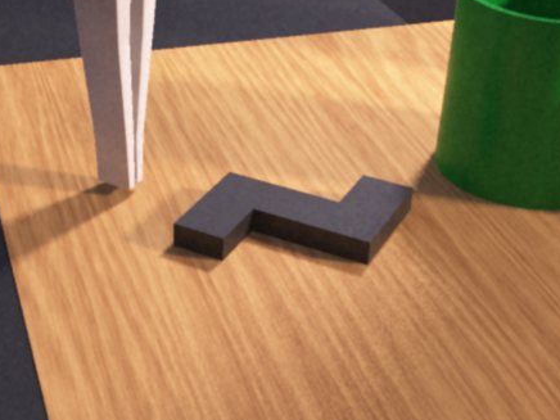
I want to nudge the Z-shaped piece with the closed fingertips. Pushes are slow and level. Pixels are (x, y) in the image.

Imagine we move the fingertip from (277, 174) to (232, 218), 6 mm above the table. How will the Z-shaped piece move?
It slides, and turns counterclockwise by about 35° (seen from above).
